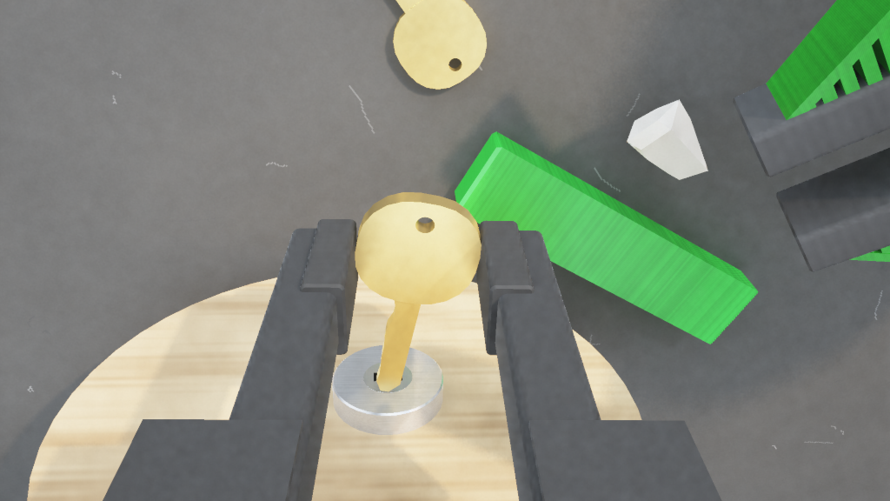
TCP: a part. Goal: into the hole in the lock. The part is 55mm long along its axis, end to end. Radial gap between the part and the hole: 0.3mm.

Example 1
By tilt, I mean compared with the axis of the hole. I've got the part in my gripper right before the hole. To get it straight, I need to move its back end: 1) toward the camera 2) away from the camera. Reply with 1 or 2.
2

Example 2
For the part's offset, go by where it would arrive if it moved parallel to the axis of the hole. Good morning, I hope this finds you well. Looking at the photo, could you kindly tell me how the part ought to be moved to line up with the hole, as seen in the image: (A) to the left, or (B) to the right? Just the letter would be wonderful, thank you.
B

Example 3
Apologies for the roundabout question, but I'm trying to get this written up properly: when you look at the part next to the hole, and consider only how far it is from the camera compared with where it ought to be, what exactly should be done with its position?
Move it farther from the camera

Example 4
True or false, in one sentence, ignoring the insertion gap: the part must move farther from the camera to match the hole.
True, it must move farther from the camera.

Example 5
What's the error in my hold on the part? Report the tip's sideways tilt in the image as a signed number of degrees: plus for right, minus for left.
-10°
